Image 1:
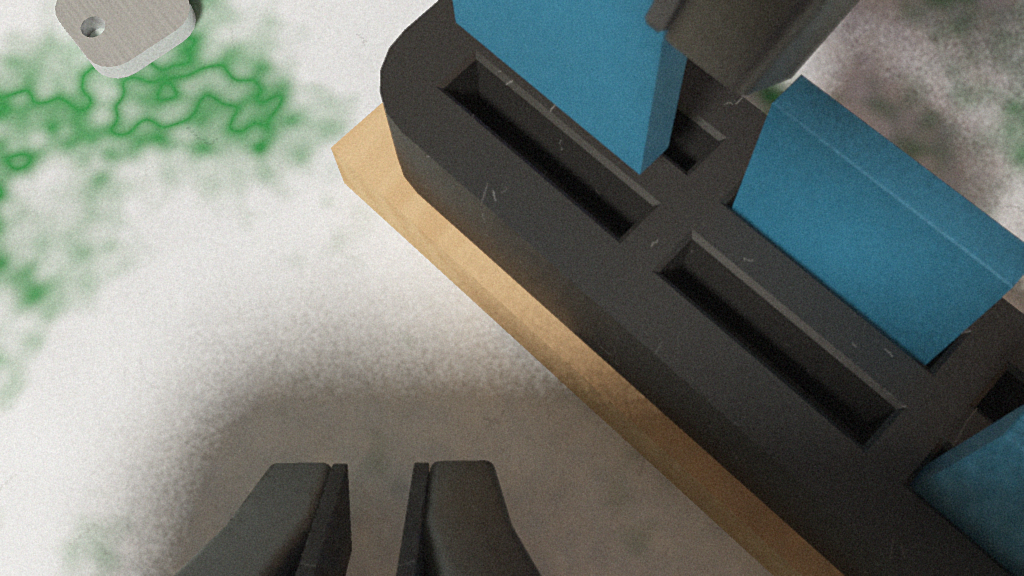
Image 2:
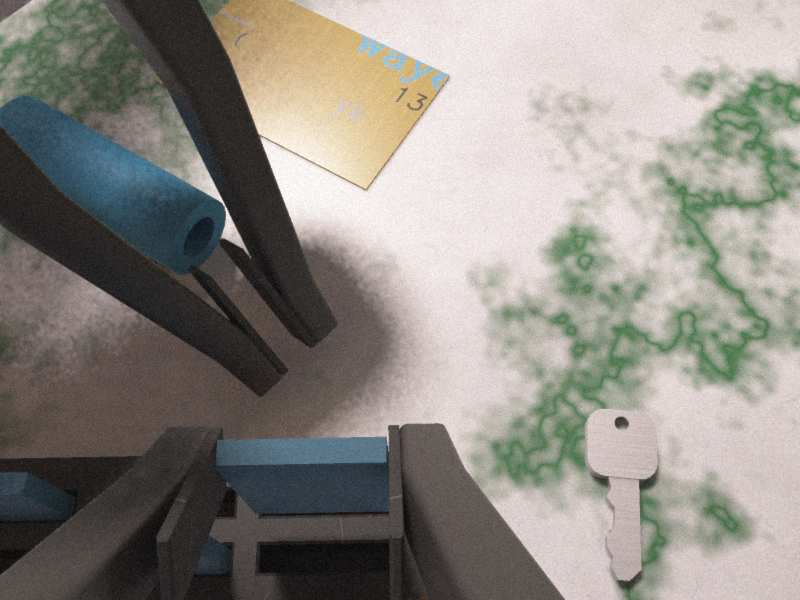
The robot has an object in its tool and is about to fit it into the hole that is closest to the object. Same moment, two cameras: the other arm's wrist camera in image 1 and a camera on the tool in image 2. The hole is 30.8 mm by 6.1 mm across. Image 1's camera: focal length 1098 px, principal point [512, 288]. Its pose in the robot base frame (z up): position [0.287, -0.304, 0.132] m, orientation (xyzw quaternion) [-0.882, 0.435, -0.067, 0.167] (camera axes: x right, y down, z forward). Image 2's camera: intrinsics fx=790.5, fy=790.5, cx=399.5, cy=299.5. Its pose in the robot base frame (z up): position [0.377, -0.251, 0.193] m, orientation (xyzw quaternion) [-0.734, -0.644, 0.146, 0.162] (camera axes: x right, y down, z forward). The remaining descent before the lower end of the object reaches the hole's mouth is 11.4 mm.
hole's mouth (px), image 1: [545, 143]
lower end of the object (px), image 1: [559, 83]
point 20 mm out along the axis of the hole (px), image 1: [545, 55]
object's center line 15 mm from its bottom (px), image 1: [559, 10]
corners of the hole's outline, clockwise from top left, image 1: [442, 85], [475, 56], [653, 203], [620, 236]
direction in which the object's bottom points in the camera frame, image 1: [0.04, 0.33, 0.94]
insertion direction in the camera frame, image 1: [0.03, 0.35, 0.94]
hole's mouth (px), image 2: [328, 501]
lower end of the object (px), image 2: [323, 501]
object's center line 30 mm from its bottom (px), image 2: [307, 465]
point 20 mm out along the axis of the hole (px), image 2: [320, 482]
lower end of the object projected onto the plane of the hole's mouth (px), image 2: [328, 511]
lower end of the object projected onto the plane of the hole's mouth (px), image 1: [558, 131]
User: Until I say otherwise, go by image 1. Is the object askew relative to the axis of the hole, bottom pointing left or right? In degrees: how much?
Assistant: right, 0.6°
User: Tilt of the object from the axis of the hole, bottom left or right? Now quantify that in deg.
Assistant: right, 0.6°
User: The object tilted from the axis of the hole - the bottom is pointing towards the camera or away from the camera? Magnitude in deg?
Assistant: away, 1.2°
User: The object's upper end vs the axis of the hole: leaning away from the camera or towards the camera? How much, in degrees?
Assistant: towards, 1.2°
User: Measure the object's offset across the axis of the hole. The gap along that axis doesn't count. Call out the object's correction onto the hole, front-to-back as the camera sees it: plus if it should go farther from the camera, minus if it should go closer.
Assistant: -2 mm
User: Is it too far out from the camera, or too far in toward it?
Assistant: Too far out from the camera, 2 mm.
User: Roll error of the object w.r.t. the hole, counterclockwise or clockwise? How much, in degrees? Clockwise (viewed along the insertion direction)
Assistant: 0.0°
